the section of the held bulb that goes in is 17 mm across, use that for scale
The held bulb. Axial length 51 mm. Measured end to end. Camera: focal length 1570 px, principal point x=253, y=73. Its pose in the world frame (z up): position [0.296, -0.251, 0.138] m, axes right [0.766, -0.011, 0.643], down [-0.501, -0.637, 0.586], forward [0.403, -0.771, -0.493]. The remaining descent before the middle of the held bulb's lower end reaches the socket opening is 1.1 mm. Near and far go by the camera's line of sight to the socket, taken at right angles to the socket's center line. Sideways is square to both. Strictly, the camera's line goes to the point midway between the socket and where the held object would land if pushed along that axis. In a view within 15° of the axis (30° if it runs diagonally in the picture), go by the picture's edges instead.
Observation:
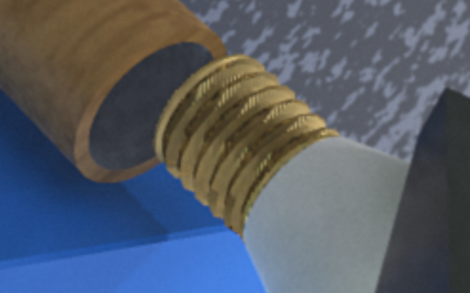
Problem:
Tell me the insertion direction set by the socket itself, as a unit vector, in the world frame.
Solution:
[0.00, 0.00, -1.00]
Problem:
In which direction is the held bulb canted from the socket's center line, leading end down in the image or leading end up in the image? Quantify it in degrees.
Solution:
Down, 1 deg
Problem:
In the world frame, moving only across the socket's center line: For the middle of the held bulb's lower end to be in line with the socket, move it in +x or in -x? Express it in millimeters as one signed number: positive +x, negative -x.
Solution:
-6.6
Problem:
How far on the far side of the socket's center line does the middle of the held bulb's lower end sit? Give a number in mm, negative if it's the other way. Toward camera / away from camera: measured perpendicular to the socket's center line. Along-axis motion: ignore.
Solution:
6.9
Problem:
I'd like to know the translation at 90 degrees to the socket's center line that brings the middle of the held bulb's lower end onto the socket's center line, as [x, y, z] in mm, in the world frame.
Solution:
[-6.6, 4.6, 0.0]
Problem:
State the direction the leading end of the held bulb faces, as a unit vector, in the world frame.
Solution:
[-0.01, 0.00, -1.00]
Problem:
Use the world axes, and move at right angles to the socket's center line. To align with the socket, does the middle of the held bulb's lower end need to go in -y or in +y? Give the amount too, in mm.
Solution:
+y, 4.6 mm
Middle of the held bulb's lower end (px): x=204, y=108
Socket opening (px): x=153, y=107
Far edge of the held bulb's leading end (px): x=226, y=129
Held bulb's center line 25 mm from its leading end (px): x=348, y=240
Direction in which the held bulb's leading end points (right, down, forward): [-0.65, -0.58, 0.49]
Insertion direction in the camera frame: [-0.64, -0.59, 0.49]
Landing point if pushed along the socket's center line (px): x=199, y=102
